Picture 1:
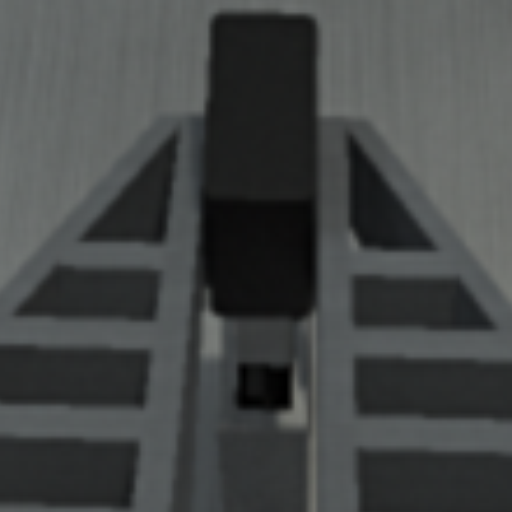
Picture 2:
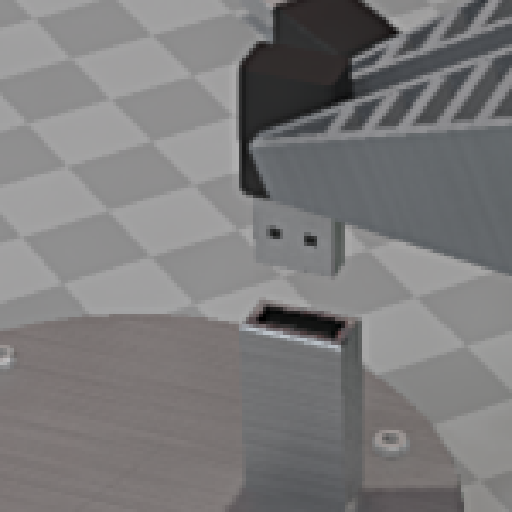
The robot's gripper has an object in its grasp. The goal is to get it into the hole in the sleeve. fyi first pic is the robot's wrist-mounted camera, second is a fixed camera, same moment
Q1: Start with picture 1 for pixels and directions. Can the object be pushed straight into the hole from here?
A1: Yes. It's lined up and straight, so push it straight in.
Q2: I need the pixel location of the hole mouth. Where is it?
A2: (266, 334)
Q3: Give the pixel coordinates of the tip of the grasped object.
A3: (265, 288)
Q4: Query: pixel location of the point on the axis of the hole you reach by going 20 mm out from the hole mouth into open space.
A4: (264, 235)
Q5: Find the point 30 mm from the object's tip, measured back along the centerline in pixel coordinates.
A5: (261, 116)
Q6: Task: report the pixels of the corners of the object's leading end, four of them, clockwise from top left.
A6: (240, 215), (293, 216), (291, 366), (235, 364)
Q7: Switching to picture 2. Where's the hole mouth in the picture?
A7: (300, 321)
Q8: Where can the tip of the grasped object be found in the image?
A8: (299, 262)
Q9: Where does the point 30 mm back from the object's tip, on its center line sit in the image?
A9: (294, 76)
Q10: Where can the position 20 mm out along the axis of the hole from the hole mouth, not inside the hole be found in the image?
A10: (297, 201)
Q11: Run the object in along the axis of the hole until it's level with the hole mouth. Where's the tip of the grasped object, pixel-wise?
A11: (301, 322)
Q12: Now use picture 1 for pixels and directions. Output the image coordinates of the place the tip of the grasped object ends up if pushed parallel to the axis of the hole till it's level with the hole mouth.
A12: (266, 335)
